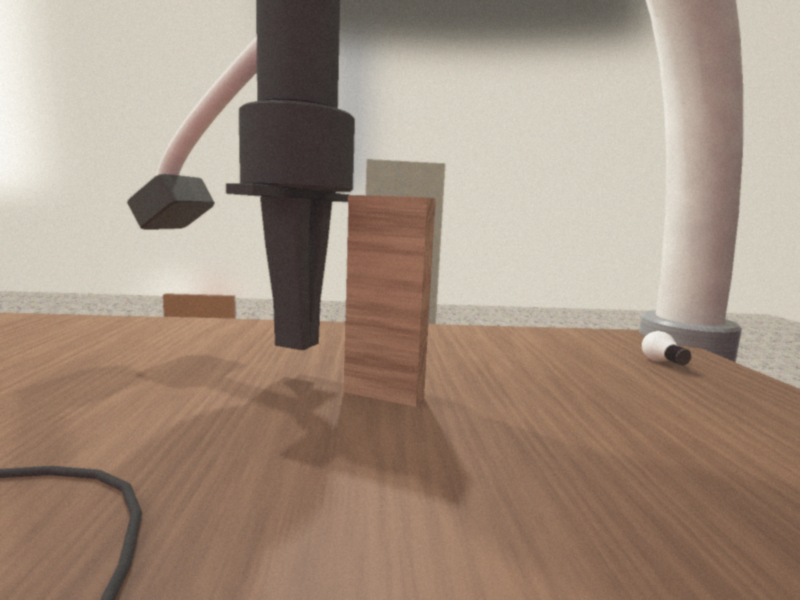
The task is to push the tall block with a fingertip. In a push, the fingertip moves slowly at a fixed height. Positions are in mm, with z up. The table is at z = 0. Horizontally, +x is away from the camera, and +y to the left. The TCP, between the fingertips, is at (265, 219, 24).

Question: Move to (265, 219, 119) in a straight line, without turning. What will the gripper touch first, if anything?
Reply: Nothing
